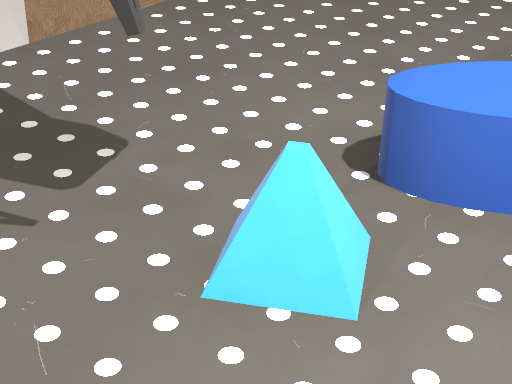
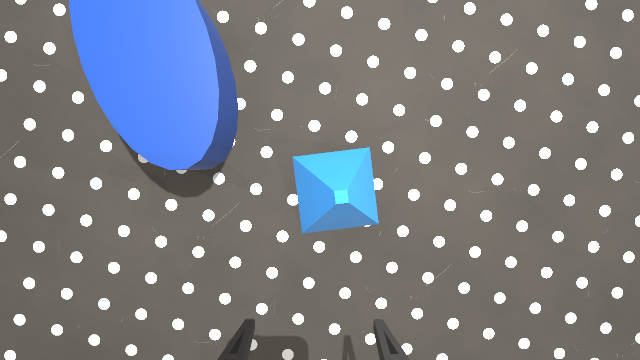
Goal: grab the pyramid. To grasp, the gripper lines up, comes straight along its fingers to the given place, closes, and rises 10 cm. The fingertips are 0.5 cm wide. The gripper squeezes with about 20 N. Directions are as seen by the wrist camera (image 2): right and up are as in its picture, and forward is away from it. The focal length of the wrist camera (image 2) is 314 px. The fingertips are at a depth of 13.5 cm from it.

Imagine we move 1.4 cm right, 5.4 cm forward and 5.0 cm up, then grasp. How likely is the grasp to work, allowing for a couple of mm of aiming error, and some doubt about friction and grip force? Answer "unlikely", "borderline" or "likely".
borderline

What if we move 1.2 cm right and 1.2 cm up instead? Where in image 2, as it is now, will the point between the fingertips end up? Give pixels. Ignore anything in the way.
[343, 295]

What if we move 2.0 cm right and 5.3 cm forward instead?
[349, 282]

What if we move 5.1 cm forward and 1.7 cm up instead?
[315, 255]
